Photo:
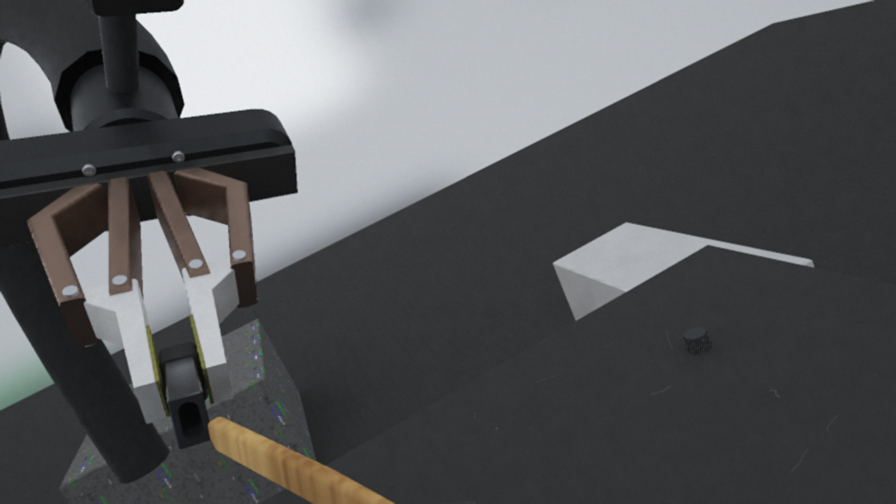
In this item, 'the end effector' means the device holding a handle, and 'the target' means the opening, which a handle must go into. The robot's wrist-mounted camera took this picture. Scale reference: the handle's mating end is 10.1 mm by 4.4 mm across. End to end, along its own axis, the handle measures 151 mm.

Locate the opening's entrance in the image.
[190, 420]
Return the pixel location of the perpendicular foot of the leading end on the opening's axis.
[191, 424]
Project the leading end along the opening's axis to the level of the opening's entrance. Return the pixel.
[212, 427]
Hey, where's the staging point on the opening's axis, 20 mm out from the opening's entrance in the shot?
[195, 449]
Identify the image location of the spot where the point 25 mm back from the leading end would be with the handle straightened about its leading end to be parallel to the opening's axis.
[223, 468]
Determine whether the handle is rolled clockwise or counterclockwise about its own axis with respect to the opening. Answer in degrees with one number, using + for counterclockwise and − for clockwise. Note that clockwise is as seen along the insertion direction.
-2.1
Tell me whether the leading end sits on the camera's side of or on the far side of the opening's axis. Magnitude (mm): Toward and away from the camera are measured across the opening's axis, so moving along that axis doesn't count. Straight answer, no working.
4 mm to the far side
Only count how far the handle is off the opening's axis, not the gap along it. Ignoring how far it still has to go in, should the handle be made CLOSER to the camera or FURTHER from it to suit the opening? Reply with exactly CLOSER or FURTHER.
CLOSER
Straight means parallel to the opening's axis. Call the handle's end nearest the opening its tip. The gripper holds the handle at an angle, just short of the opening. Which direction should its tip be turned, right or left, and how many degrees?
Right, 22.0 degrees
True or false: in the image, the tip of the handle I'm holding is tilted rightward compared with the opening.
False
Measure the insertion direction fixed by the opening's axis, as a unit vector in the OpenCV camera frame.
[-0.42, -0.13, 0.90]
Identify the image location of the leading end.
[213, 430]
